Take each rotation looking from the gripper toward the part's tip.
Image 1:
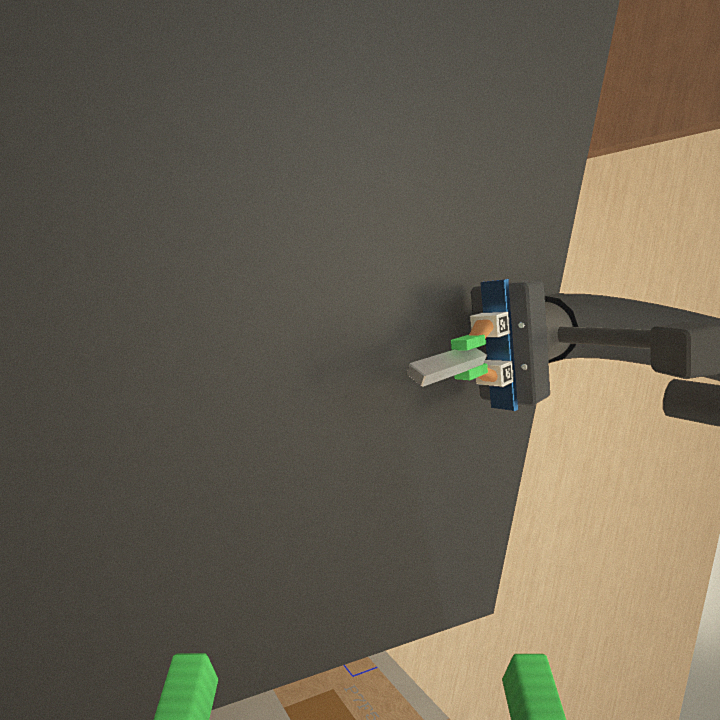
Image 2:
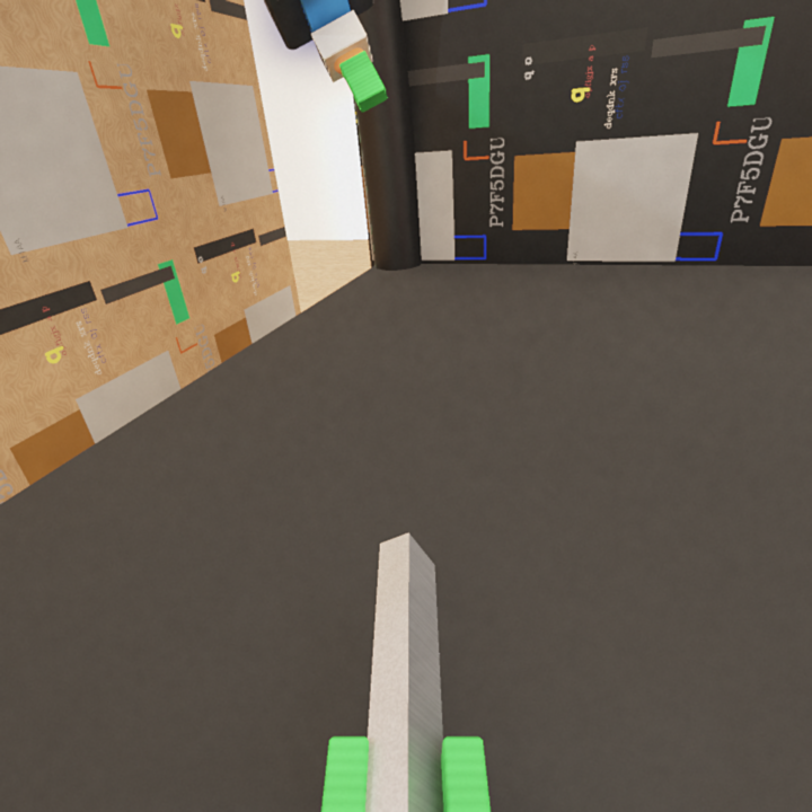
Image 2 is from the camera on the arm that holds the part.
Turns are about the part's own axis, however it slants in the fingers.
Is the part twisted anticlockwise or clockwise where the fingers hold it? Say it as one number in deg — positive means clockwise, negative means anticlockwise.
-29
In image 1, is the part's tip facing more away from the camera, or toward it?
Toward
